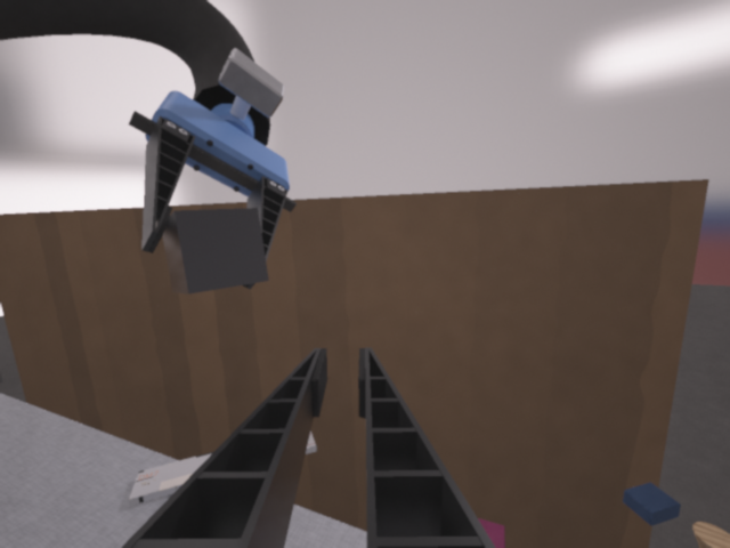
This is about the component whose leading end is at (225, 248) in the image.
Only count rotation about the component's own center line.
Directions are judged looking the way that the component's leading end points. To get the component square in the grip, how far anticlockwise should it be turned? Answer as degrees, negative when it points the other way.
30

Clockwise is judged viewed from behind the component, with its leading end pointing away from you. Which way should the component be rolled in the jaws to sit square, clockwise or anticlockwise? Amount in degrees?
30 deg anticlockwise
